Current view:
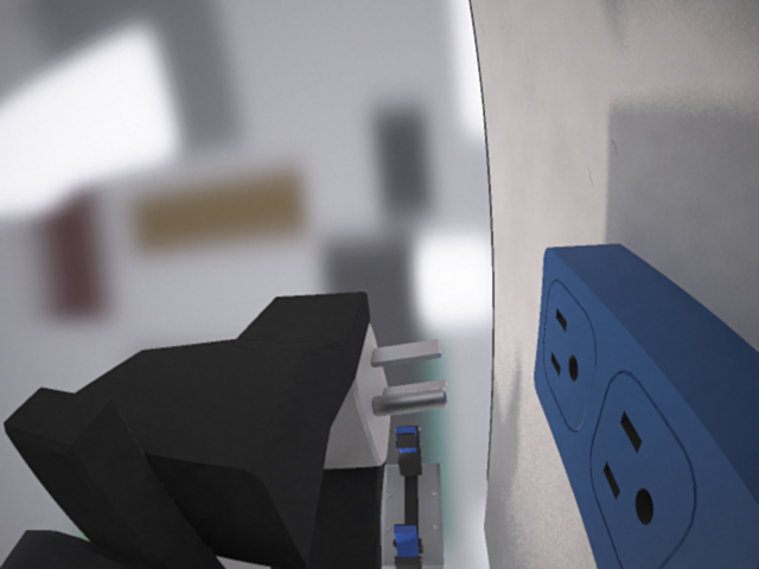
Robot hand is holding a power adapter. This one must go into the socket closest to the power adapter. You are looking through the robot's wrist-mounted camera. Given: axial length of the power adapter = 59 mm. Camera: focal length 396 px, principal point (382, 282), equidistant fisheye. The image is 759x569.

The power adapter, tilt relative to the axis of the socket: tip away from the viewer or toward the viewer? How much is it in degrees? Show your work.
Tip at (445, 381)
20 mm back along its center line: (363, 392)
If it were straight, that would be at (361, 385)
The difference has a component of 1.0 px away from the viewer
At about 0.69 px/mm, that's 1.0 / 0.69 = 1.4 mm
Its back end leans asin(1.4 / 20) = 4° that way, so its tip points toward the viewer
Answer: Toward, 4 degrees
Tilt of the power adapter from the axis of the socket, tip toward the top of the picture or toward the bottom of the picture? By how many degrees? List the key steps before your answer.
Tip at (445, 381)
20 mm back along its center line: (363, 392)
If it were straight, that would be at (361, 385)
The difference has a component of 6.9 px toward the bottom of the picture
At about 4.08 px/mm, that's 6.9 / 4.08 = 1.7 mm
Its back end leans asin(1.7 / 20) = 5° that way, so its tip points toward the top of the picture
Answer: Up, 5 degrees
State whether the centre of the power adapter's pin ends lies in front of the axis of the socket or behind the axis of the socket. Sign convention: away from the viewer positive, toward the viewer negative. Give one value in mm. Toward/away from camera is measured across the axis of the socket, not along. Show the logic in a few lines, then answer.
Tip at (445, 381), socket at (565, 353)
Gap along the axis ≈ 28.7 mm
Pushed straight in, it lands at (560, 370)
Its miss has a component of 6.0 px away from the viewer
Scale that way ≈ 1.35 px/mm
Offset = 6.0 / 1.35 = 4.4 mm
Answer: +4.4
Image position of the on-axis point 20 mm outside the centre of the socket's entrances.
(482, 361)
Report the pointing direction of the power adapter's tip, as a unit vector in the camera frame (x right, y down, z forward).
[0.97, -0.17, -0.15]
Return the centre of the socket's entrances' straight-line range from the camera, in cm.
9.6 cm
